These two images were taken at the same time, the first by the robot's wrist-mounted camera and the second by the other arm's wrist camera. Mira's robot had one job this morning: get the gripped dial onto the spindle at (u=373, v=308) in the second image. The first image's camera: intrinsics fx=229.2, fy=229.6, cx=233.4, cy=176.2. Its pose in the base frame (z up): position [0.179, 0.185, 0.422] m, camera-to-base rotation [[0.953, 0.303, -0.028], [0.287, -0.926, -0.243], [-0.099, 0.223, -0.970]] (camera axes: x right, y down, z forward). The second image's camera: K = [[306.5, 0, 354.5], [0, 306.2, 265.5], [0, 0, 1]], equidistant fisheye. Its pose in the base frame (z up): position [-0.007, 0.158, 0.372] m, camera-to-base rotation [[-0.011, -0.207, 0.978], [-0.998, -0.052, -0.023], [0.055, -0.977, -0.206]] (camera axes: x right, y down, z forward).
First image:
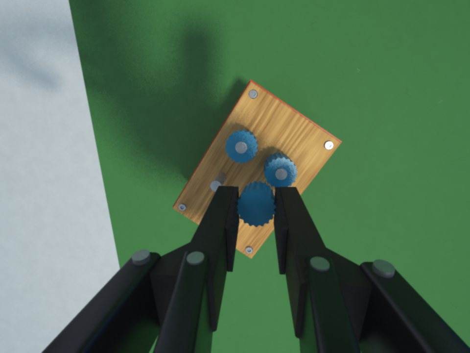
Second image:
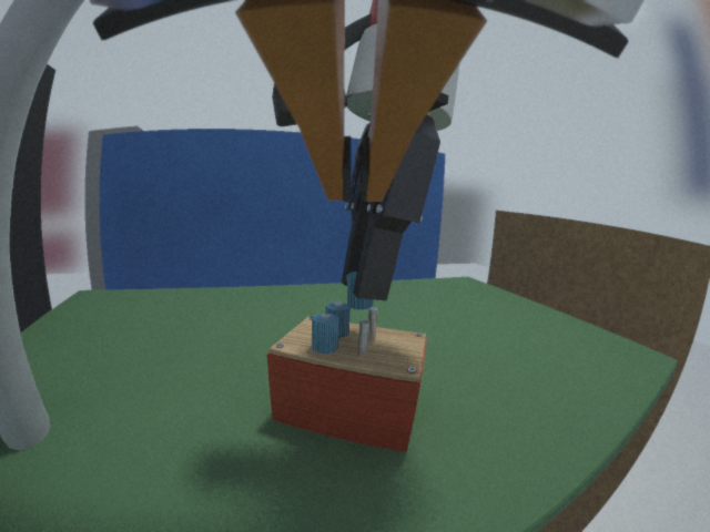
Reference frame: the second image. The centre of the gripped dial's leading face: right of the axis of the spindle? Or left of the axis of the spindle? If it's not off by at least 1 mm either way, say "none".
left
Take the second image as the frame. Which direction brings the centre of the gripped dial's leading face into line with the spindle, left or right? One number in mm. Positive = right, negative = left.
+9
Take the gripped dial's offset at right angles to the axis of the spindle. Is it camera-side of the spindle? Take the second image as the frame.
Yes.
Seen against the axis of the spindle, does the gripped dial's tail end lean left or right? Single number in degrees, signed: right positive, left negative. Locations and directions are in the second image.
-3.1
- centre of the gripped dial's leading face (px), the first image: (257, 196)
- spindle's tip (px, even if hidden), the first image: (254, 211)
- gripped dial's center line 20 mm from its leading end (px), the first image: (256, 207)
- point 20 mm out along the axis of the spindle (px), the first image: (253, 226)
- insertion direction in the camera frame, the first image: [0.10, -0.22, 0.97]
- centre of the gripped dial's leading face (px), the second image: (360, 304)
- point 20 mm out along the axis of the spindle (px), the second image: (375, 281)
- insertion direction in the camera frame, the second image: [-0.06, 0.98, 0.21]
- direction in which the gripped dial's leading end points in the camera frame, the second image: [0.00, 0.96, 0.27]
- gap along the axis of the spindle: 3 mm
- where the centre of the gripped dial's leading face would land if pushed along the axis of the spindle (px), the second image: (359, 308)
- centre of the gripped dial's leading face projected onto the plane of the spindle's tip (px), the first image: (257, 195)
